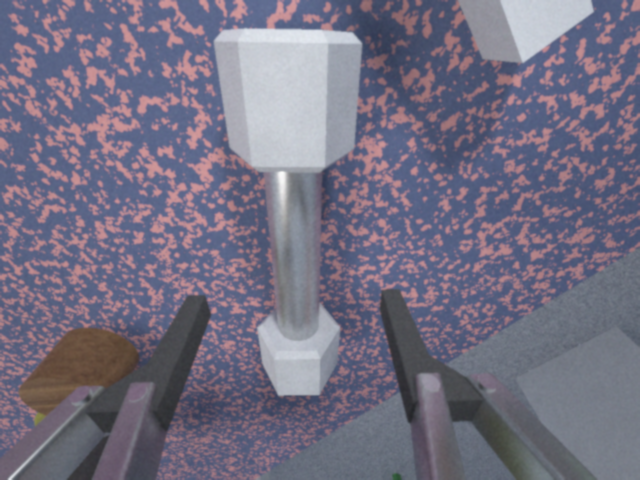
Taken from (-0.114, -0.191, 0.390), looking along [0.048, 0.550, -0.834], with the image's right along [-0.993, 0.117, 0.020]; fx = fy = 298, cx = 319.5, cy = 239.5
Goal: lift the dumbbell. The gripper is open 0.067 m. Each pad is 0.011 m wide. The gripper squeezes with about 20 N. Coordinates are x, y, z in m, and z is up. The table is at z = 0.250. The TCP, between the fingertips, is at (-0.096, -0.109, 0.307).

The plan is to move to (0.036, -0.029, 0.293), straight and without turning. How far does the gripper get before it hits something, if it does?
All the way
